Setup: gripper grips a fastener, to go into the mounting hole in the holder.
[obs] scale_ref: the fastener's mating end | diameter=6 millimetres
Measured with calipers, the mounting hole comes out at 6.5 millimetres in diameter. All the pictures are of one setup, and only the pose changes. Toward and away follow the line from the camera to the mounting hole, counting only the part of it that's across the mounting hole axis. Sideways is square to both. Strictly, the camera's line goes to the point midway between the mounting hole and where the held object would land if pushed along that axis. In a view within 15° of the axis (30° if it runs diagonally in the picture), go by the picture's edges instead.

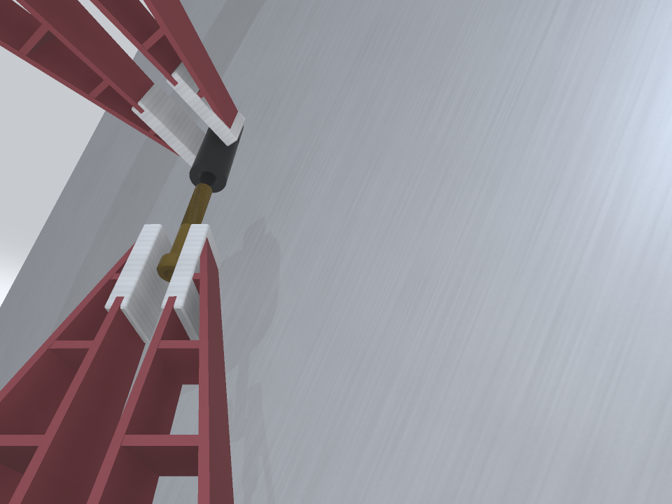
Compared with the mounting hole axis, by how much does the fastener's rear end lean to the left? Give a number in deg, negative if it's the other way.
0
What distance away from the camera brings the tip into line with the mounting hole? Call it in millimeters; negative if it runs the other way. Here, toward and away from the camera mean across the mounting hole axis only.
0.0
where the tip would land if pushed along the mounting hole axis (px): (207, 178)

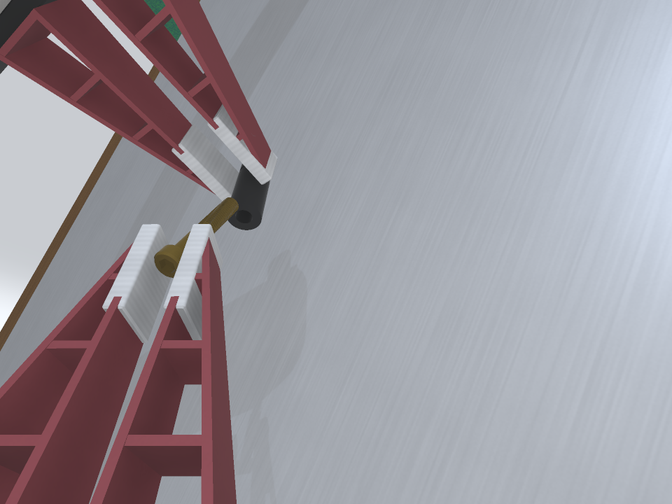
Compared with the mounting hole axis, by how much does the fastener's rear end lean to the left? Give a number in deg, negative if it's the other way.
17
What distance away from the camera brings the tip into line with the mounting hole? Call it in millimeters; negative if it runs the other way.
4.9
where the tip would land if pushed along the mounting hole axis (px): (231, 202)

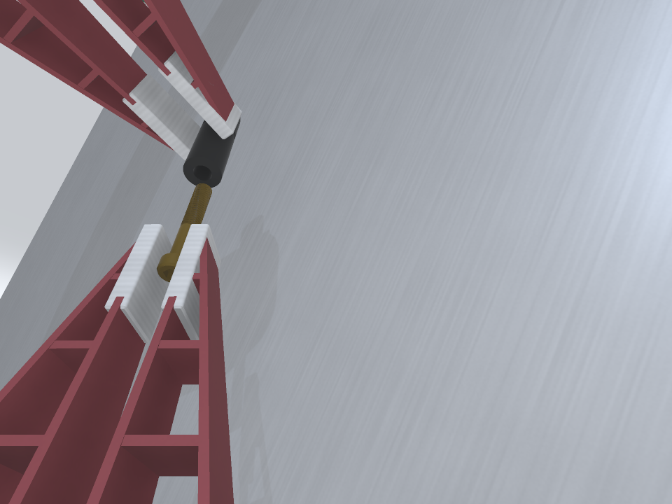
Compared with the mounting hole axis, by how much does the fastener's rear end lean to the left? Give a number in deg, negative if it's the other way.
0
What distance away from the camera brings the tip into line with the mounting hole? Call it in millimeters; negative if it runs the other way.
-4.6
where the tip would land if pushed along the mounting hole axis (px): (205, 184)

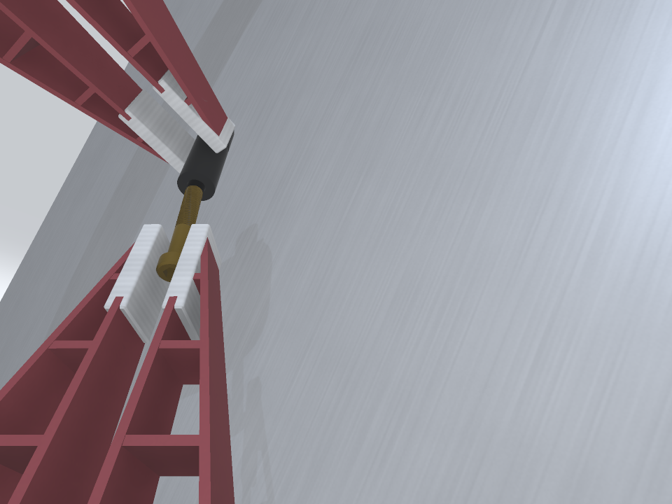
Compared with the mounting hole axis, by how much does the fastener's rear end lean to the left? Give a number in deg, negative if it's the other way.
-4
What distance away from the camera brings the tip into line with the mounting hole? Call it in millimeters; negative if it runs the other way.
-0.2
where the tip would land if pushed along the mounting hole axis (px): (196, 187)

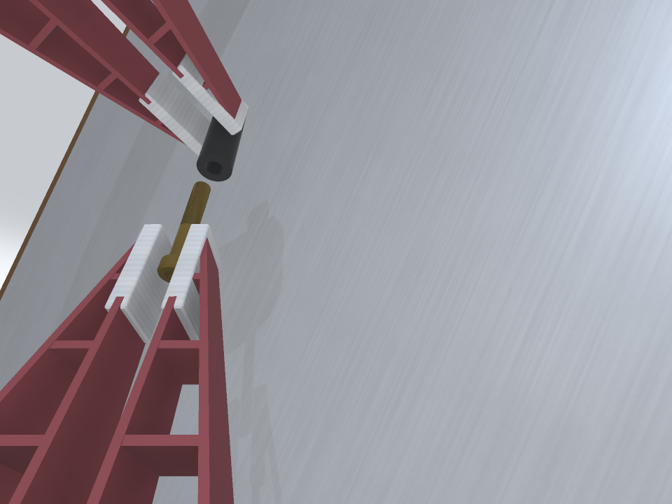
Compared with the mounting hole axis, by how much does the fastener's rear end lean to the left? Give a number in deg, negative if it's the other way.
1
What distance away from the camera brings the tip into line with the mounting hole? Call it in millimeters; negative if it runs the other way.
2.3
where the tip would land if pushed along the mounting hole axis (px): (210, 162)

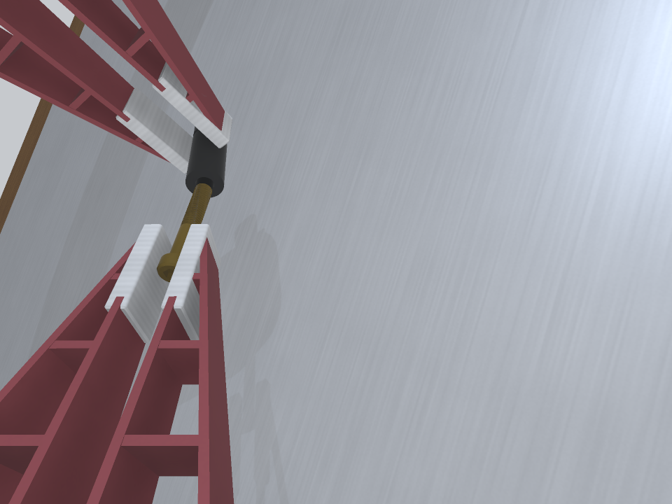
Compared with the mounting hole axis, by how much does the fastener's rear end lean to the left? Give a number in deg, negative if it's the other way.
8
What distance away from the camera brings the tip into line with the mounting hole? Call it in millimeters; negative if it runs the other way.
0.0
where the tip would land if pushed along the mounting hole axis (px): (204, 183)

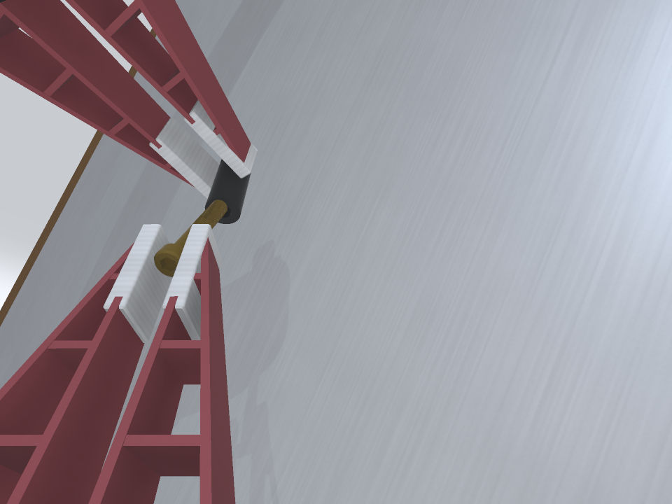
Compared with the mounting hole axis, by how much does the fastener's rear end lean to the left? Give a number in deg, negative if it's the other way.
12
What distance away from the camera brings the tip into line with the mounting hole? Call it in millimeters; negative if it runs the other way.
4.3
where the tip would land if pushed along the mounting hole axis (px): (221, 202)

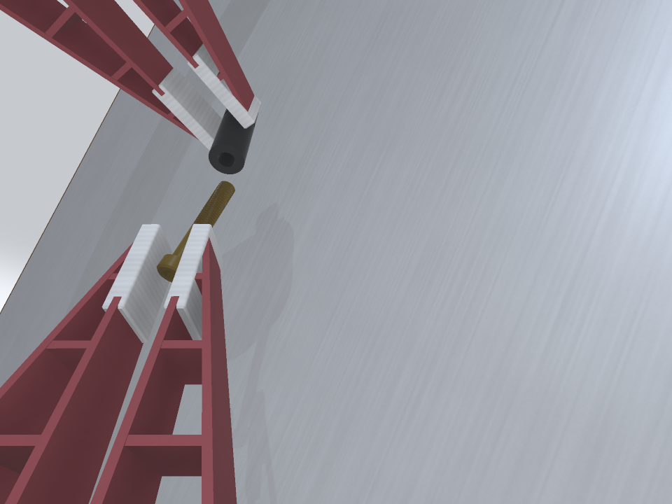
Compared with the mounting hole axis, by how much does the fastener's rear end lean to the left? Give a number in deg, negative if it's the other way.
11
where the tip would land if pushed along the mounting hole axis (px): (235, 161)
